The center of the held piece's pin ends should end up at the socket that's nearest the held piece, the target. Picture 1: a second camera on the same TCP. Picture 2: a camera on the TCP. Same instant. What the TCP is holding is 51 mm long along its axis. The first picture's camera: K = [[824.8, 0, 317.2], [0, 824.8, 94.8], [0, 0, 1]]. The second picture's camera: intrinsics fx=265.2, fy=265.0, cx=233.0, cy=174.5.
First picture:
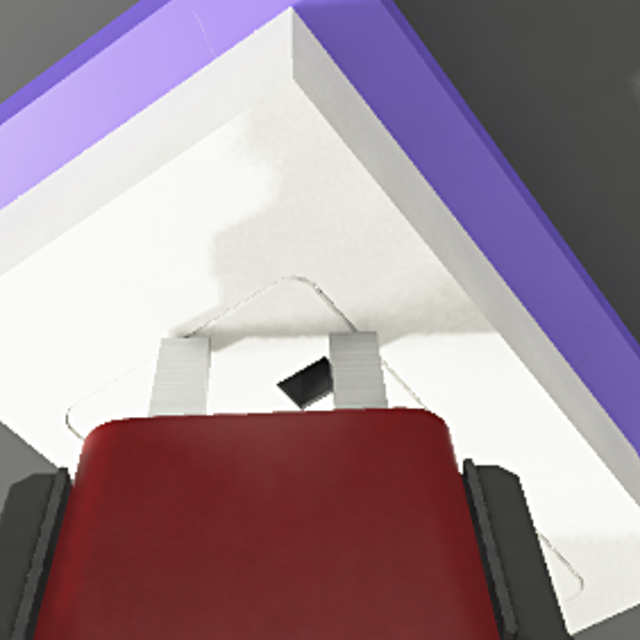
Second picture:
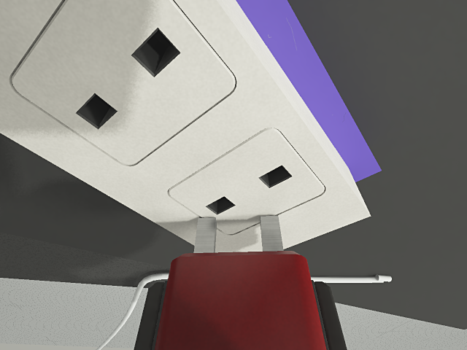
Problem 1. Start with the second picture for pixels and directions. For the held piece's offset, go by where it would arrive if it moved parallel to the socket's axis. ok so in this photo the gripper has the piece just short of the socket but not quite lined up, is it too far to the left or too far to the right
too far to the left
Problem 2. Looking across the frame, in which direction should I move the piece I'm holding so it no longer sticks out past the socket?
To the right.
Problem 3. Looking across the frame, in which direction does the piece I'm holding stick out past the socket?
To the left.
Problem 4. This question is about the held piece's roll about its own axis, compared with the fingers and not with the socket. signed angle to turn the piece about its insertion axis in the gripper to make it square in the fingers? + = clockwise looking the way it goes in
+2°
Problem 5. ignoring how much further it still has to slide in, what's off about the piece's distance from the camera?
it's too far
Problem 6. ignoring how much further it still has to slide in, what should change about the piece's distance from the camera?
make it closer
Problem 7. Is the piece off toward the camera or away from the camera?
away from the camera
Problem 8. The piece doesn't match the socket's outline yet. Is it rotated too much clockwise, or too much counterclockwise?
It's rotated too much clockwise.
